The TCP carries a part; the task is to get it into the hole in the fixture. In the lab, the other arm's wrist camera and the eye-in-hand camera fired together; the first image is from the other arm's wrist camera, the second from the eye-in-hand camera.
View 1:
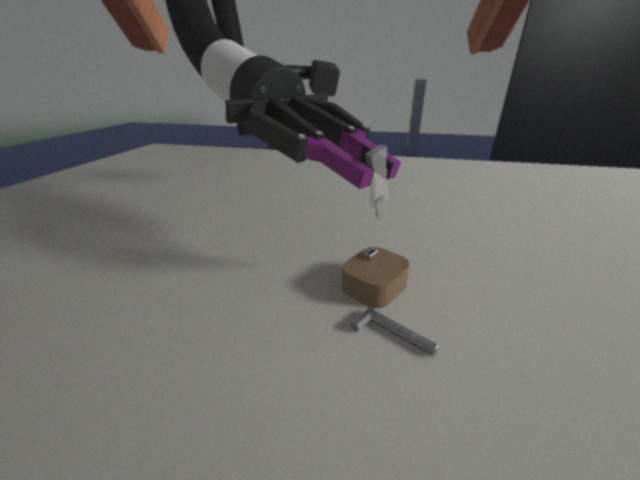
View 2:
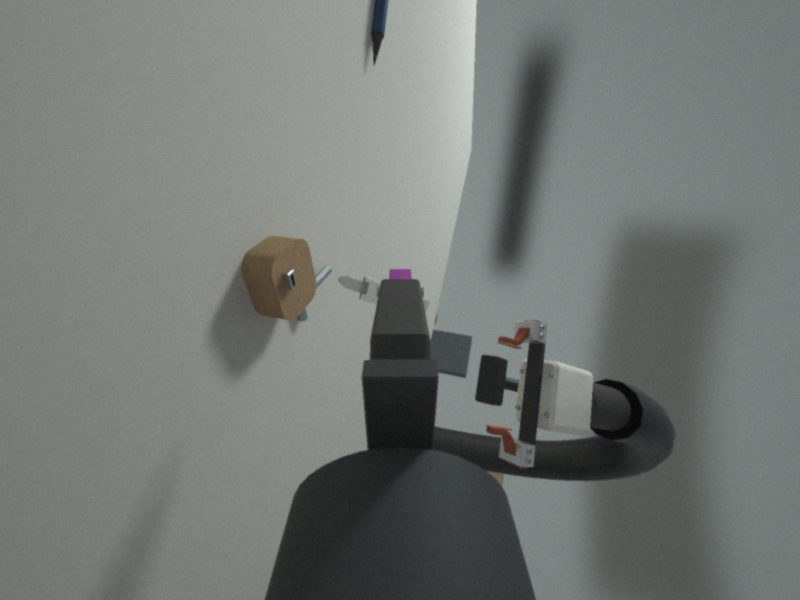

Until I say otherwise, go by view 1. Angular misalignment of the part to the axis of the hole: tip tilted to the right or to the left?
Right

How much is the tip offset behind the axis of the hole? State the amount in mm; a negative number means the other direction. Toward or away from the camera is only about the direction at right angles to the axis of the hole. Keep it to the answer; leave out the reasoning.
1.0

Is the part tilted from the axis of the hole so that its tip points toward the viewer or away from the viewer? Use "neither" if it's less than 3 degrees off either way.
Away

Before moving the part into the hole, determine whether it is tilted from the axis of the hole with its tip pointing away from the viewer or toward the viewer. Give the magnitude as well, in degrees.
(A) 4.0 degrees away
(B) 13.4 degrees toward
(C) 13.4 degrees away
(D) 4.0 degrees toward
C
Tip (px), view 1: (380, 218)
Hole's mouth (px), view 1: (371, 252)
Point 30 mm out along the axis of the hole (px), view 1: (373, 217)
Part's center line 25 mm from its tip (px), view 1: (378, 190)
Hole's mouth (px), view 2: (293, 280)
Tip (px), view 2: (338, 278)
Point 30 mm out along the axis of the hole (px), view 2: (338, 286)
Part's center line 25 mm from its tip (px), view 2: (378, 293)
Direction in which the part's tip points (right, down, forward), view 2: [-0.94, -0.34, 0.08]
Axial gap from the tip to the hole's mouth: 28.9 mm
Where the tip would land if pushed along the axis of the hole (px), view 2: (295, 272)
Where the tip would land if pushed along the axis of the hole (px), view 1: (377, 251)
